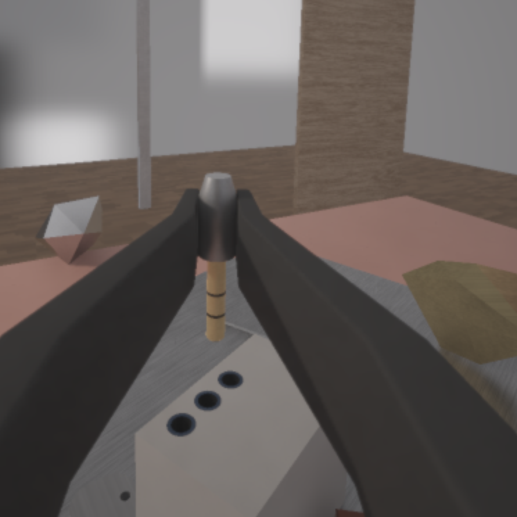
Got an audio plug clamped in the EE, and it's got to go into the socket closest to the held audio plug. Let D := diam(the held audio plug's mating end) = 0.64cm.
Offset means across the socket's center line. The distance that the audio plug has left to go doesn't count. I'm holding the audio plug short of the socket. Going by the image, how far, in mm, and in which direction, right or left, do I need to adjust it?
2.4 mm, left
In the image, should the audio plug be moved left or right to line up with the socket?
Left
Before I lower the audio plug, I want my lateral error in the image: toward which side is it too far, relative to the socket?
The right.
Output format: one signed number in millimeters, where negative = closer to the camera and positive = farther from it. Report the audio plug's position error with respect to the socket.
-1.6
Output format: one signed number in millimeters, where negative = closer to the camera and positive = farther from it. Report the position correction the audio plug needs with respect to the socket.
1.6
